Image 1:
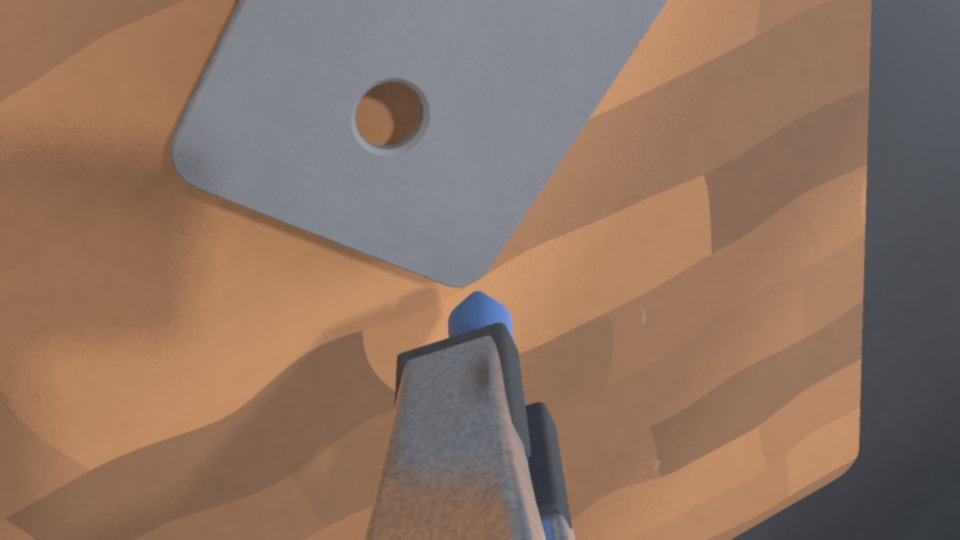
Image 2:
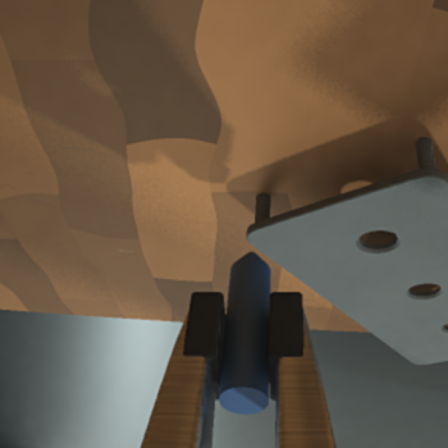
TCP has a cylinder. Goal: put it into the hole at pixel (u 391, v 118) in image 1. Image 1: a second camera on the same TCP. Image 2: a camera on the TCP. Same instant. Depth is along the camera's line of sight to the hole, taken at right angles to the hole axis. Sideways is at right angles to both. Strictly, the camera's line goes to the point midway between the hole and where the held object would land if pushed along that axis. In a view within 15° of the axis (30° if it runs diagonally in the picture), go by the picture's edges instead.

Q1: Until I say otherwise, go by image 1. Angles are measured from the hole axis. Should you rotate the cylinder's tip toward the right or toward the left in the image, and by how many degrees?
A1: Toward the left, 19°

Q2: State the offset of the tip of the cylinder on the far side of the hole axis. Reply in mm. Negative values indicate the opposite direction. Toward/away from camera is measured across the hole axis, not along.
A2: 40.3
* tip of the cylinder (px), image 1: (477, 297)
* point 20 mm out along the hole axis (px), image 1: (425, 161)
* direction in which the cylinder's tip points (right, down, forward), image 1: [-0.05, -0.62, 0.78]
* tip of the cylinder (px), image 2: (251, 255)
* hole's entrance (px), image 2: (378, 242)
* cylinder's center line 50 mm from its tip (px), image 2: (244, 387)
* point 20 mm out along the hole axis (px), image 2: (381, 298)
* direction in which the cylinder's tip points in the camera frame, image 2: [0.00, -0.70, 0.71]
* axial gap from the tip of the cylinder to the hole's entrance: 7.1 mm
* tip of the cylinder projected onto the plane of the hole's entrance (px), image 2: (252, 236)
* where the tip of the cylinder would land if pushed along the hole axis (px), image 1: (465, 279)

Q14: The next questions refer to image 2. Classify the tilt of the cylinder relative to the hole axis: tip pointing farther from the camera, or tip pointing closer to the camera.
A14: farther

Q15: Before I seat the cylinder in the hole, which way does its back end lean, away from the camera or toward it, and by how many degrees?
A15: Toward the camera, by 19 degrees.
